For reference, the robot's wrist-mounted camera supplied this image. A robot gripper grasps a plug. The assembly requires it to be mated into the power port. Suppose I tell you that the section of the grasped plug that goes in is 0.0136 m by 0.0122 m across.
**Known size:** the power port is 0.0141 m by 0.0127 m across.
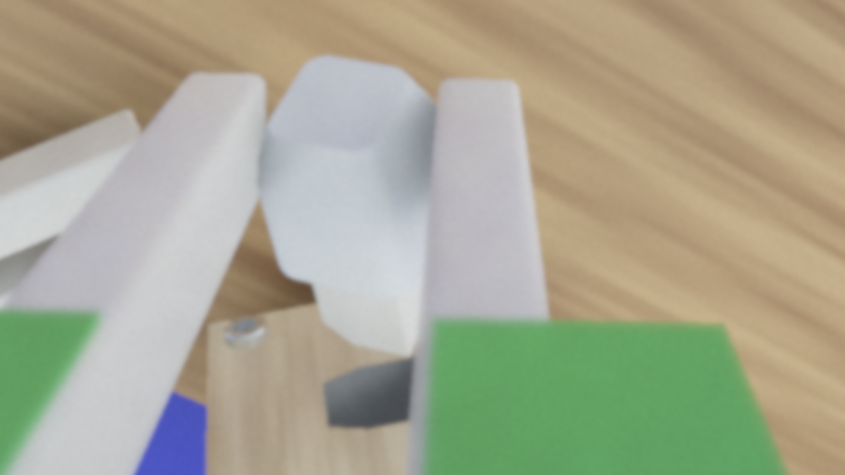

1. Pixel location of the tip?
(383, 303)
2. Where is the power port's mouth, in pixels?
(373, 395)
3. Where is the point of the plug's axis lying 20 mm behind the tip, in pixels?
(359, 194)
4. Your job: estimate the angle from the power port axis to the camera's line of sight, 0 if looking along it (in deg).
56
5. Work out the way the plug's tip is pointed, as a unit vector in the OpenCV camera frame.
[0.09, 0.73, 0.68]
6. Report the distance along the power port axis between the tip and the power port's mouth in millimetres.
14.0 mm
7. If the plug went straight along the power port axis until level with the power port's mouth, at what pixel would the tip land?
(399, 397)
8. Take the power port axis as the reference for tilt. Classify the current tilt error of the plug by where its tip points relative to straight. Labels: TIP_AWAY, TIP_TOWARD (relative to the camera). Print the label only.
TIP_AWAY
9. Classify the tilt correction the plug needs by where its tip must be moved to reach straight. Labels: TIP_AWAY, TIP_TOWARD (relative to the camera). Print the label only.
TIP_TOWARD
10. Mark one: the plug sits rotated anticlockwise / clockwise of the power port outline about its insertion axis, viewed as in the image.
clockwise
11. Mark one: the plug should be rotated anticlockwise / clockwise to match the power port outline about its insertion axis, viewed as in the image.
anticlockwise
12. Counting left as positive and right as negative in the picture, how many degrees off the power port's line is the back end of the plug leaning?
2°
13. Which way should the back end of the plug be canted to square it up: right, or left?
It should be canted right.
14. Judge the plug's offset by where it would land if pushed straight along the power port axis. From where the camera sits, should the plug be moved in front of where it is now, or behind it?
behind
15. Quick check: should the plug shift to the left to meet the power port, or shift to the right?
It should shift to the left.
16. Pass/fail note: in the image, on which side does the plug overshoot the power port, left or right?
Right
